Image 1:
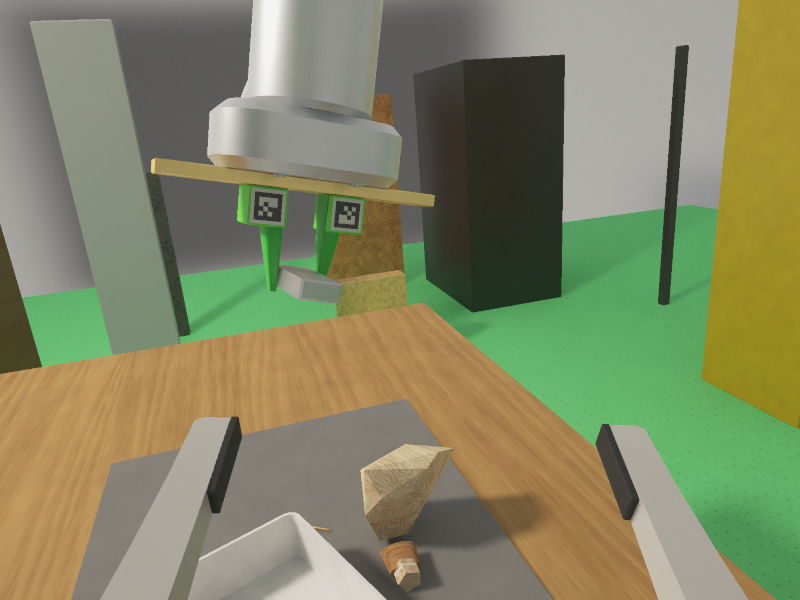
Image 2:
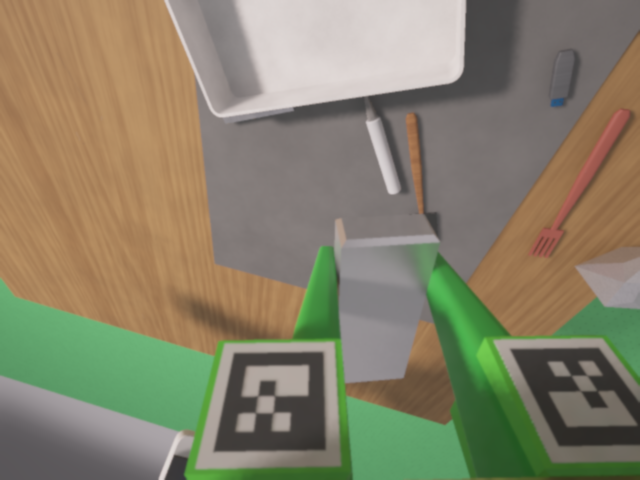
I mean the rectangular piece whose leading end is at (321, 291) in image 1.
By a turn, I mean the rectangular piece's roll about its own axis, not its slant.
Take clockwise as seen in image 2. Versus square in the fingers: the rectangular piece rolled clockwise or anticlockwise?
Anticlockwise
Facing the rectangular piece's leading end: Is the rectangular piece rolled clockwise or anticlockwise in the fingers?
Clockwise
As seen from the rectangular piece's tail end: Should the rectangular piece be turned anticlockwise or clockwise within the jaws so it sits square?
Clockwise
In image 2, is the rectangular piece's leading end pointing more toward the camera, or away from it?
Away
